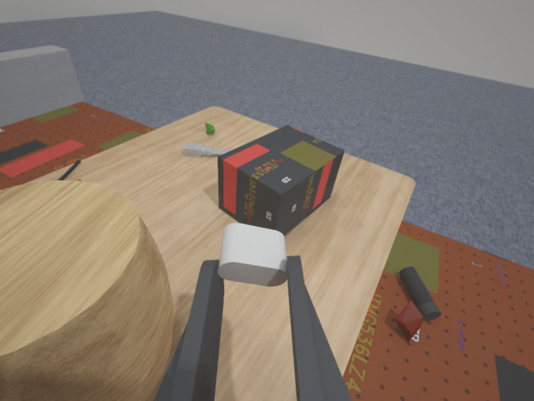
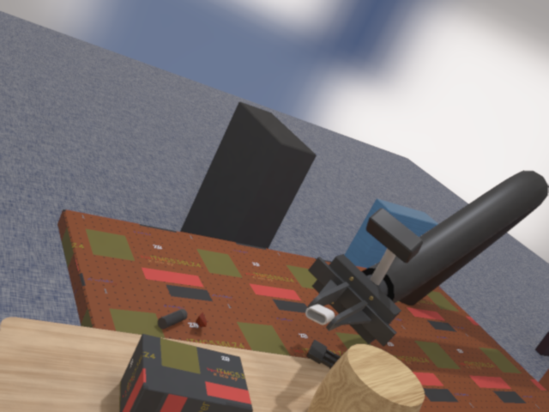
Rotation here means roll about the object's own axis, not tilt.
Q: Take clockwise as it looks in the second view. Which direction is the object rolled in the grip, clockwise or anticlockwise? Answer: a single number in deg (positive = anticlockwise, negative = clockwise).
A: 21
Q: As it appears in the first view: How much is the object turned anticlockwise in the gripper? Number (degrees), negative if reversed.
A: -21
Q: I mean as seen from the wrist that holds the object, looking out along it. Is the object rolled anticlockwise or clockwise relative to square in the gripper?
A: Clockwise
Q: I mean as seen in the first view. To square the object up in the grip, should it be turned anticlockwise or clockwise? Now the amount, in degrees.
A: 21° anticlockwise
